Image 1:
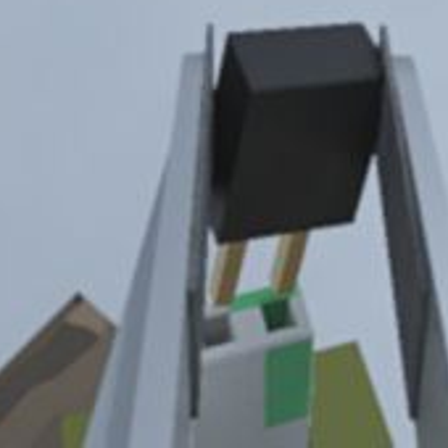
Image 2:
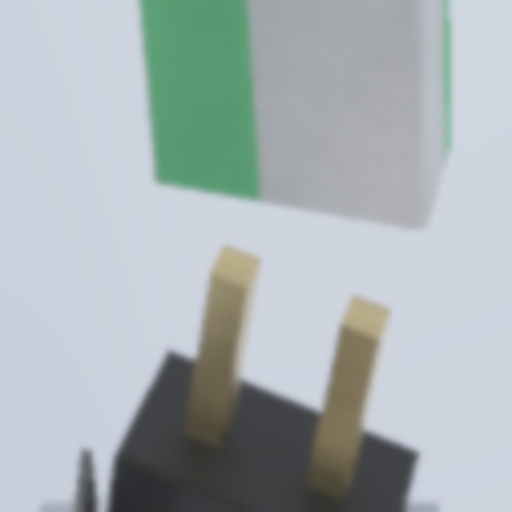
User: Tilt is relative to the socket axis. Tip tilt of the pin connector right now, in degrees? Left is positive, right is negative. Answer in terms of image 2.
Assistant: -10°
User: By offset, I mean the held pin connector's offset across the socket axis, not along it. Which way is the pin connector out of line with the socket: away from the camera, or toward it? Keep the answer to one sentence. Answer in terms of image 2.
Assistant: It is out of line toward the camera.
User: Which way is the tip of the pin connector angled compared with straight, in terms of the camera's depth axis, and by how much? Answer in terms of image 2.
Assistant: Toward the camera, 3°
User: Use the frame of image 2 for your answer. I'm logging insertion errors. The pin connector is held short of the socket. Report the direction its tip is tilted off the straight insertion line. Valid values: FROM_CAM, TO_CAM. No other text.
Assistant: TO_CAM
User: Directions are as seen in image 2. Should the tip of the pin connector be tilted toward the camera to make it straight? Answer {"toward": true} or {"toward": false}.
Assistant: {"toward": false}
